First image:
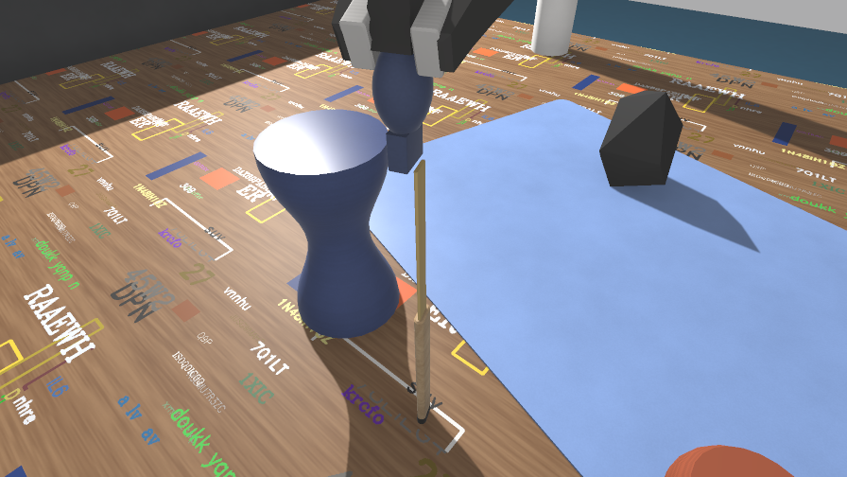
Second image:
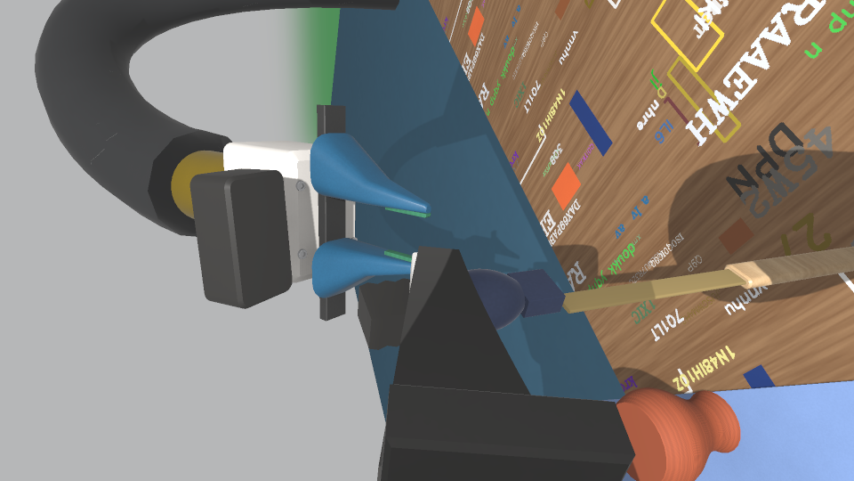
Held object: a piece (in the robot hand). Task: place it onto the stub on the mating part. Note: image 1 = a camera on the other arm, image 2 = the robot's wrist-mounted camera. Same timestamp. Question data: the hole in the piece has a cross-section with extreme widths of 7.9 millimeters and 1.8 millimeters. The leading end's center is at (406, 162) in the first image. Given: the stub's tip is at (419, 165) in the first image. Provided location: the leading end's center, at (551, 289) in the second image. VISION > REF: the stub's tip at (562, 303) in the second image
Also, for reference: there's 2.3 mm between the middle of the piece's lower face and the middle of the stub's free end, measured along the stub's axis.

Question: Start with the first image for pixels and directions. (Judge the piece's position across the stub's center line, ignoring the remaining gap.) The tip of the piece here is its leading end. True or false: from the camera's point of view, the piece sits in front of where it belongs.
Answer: True

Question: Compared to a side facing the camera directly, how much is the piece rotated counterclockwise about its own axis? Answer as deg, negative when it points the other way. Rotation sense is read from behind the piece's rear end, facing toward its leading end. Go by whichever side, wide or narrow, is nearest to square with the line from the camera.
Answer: -24

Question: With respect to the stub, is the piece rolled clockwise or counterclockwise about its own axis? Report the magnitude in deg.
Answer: clockwise, 2°

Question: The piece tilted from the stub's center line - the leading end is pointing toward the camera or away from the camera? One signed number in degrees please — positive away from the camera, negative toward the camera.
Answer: 0

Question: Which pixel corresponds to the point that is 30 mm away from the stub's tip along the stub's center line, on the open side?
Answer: (417, 56)

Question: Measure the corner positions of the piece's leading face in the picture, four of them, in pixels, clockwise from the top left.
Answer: (404, 150), (423, 153), (407, 175), (387, 171)

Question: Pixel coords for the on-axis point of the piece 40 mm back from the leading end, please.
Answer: (399, 2)

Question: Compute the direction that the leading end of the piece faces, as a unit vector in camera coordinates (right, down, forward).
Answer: [0.02, 0.76, 0.65]

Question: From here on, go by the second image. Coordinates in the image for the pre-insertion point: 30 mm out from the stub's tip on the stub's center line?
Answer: (459, 320)

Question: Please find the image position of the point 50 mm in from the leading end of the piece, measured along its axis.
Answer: (368, 316)

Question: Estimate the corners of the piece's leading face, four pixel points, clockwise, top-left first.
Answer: (543, 268), (566, 295), (560, 312), (538, 284)

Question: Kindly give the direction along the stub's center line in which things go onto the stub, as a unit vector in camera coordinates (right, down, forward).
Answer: [0.94, -0.09, 0.34]

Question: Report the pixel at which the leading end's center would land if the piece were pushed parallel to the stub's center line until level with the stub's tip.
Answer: (559, 288)

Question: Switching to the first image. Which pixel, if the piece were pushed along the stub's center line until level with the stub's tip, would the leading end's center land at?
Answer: (406, 169)

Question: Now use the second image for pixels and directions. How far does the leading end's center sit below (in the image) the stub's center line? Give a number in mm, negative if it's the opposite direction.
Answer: -4

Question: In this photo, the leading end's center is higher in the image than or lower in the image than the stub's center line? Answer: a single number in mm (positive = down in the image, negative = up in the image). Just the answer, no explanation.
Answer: -4
